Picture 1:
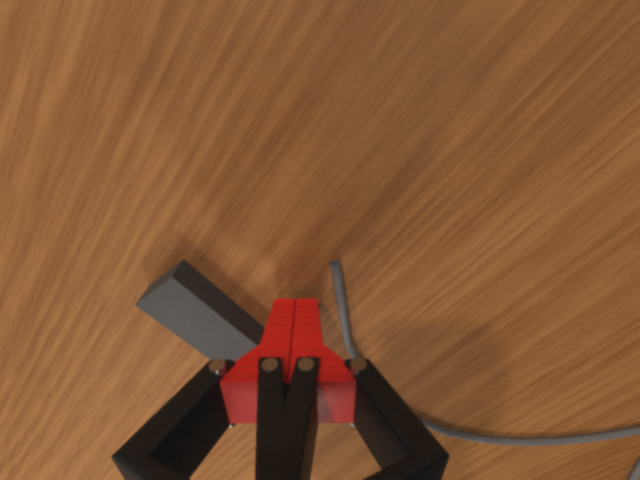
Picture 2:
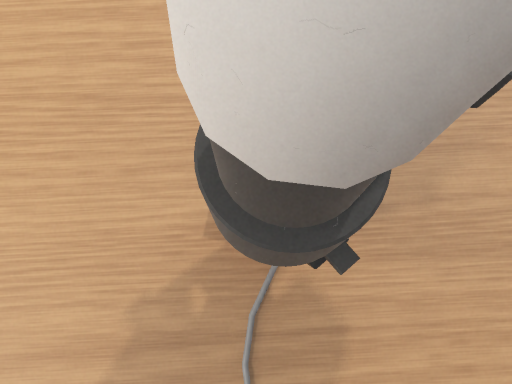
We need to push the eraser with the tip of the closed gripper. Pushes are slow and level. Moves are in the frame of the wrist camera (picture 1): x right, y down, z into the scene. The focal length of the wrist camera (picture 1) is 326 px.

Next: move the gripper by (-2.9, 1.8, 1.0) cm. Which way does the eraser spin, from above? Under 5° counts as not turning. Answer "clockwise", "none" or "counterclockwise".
clockwise
